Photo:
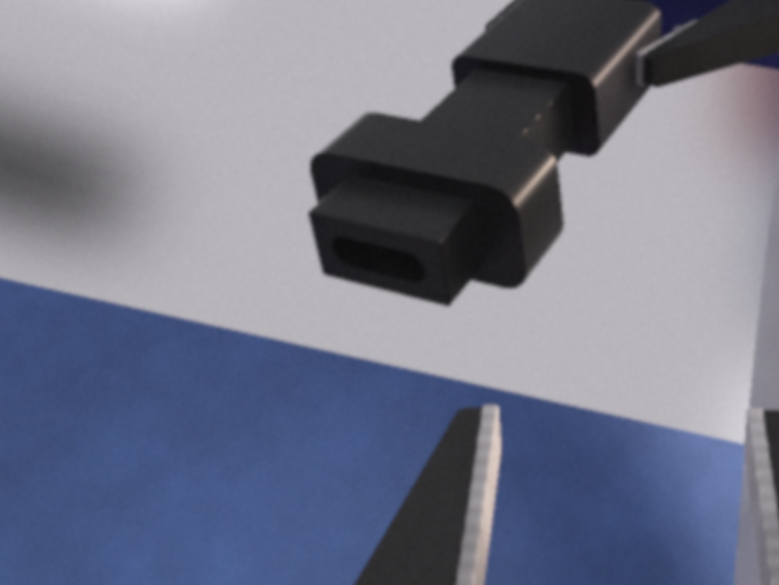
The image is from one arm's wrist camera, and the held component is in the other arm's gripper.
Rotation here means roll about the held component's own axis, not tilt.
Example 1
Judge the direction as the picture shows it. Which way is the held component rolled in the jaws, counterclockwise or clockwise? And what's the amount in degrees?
1 degree clockwise
